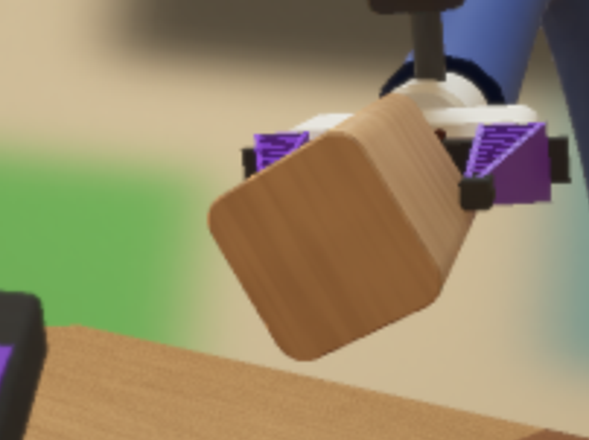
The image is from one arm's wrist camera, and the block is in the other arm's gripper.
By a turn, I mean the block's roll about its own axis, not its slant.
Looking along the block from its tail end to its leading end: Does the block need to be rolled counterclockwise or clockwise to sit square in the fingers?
Counterclockwise
